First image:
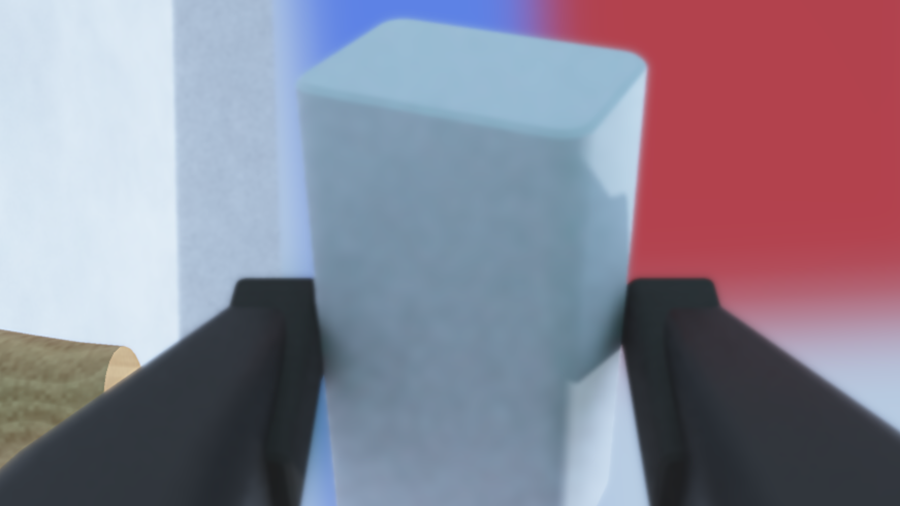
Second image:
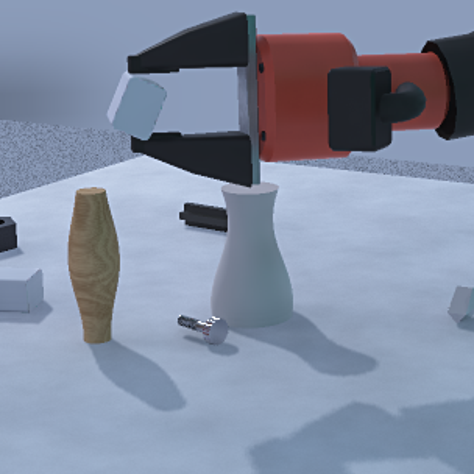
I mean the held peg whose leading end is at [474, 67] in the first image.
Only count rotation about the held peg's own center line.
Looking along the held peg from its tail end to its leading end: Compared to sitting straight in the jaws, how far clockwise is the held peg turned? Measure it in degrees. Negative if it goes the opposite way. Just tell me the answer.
-24
